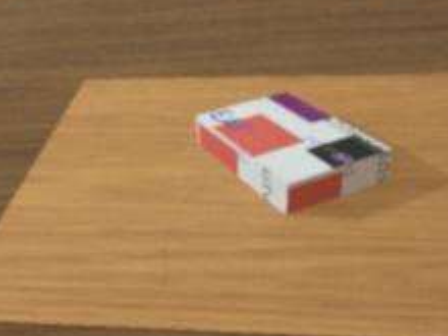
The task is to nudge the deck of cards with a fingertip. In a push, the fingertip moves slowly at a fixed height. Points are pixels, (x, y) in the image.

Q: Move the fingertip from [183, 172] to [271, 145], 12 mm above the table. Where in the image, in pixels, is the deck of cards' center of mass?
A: [286, 145]

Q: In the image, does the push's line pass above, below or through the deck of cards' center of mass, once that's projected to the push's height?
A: Through it

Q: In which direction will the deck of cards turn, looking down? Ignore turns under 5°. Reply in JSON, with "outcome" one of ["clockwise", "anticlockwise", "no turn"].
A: {"outcome": "no turn"}
